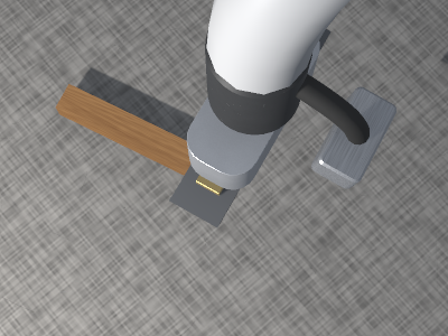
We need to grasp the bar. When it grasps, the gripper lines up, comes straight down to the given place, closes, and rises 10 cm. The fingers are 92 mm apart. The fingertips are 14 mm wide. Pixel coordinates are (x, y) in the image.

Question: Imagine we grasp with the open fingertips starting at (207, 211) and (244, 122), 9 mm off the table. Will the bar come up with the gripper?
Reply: Yes
